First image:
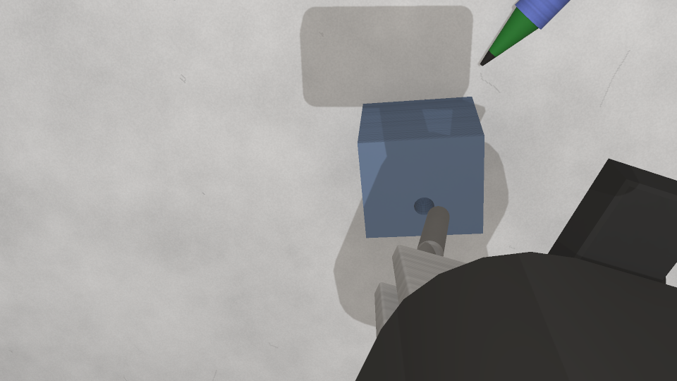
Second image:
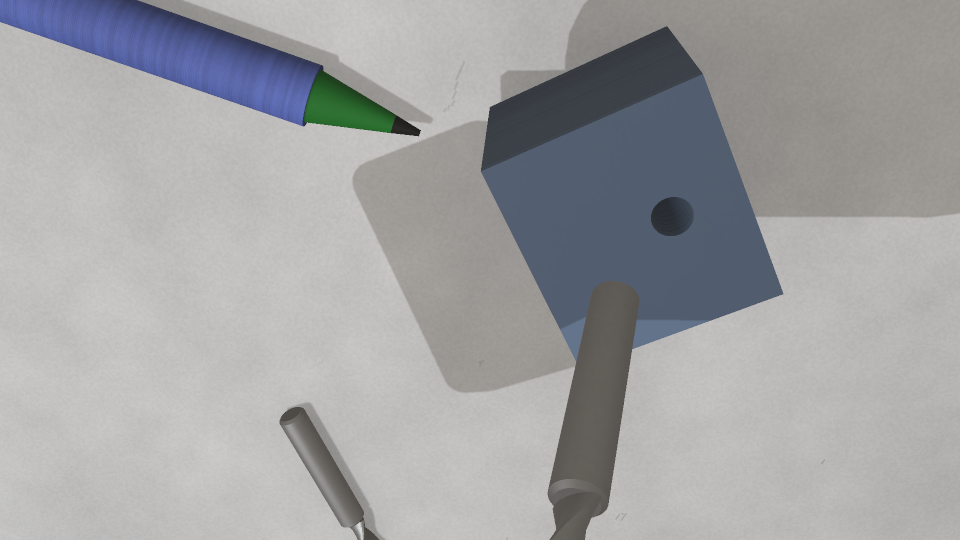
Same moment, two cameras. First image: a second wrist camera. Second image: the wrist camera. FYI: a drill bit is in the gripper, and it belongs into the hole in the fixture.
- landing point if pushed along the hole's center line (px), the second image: (601, 223)
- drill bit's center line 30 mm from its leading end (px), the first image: (431, 245)
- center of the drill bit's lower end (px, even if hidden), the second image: (615, 296)
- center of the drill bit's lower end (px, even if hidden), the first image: (438, 216)
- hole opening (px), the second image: (672, 216)
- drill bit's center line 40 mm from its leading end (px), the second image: (573, 522)
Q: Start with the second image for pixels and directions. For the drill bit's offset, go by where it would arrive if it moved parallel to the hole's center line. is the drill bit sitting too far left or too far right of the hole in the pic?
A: too far left
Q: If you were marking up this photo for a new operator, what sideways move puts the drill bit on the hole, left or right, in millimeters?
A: Right, 12.1 mm
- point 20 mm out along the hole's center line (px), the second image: (691, 267)
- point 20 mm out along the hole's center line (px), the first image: (426, 235)
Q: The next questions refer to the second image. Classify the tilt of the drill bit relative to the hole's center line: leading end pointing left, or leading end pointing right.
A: right
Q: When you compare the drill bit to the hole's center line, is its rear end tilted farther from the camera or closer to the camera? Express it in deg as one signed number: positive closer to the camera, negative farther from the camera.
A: -8
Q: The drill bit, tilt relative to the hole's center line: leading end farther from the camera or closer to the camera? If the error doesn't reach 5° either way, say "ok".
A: closer
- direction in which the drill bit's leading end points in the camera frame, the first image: [0.23, -0.23, 0.95]
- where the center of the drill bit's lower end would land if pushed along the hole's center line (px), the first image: (434, 177)
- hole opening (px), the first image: (424, 206)
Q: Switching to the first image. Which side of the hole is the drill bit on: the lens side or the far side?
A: the lens side
